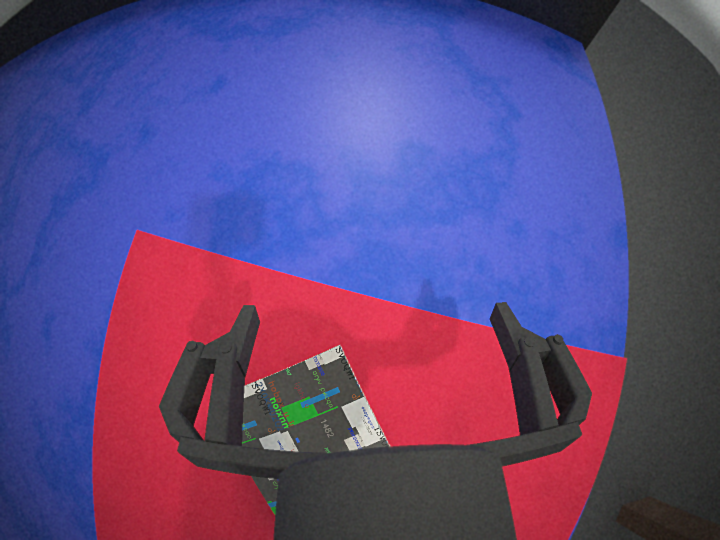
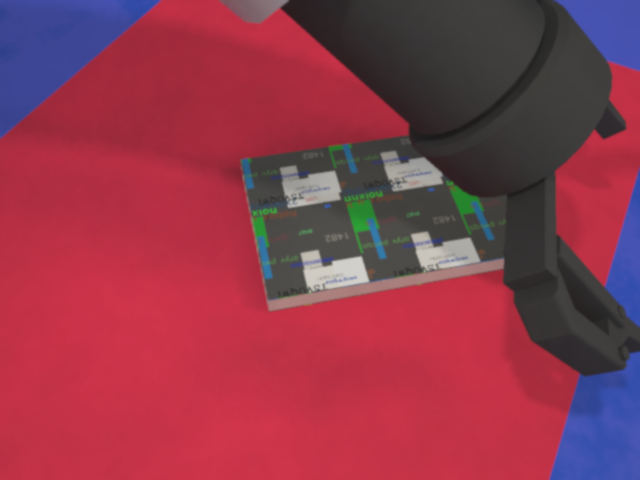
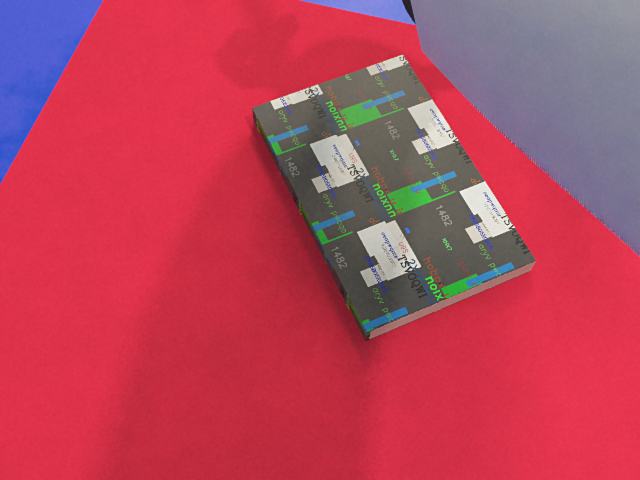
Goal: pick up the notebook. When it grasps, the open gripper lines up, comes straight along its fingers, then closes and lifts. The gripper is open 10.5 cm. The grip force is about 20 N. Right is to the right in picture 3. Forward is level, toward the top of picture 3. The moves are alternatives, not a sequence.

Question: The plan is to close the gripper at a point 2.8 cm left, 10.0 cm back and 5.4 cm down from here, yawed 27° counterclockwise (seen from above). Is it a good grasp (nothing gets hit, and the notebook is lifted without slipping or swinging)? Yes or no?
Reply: Yes

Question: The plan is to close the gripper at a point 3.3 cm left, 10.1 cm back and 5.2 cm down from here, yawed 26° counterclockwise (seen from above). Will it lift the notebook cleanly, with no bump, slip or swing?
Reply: Yes

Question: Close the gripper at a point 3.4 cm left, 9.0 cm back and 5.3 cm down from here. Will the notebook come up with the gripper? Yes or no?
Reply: No

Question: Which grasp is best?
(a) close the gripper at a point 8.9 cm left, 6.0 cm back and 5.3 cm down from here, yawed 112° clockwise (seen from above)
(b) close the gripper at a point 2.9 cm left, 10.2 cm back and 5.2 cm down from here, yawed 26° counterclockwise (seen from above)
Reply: (b)

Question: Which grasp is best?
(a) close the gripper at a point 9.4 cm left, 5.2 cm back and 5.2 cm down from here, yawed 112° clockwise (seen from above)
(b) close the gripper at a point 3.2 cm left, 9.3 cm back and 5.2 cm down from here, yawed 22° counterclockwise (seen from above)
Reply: (b)

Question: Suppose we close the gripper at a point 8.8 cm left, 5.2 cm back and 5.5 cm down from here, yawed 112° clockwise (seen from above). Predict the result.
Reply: It slips out of the fingers as they lift.

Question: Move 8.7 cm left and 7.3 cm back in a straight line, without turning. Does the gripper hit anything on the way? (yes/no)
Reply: no

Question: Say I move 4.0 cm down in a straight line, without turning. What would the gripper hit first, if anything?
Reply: Nothing

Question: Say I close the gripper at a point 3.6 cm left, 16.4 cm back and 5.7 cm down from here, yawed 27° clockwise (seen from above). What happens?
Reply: It slips out as the fingers close.

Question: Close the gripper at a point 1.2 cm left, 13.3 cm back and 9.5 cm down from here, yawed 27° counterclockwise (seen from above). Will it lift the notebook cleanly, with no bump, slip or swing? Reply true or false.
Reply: false

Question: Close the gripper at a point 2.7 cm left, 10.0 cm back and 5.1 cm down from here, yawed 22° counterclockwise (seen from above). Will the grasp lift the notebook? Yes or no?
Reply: Yes

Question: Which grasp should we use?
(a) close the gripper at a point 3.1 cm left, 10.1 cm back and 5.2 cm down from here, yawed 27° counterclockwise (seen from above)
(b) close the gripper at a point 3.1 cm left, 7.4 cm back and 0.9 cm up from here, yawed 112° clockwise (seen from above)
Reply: (a)
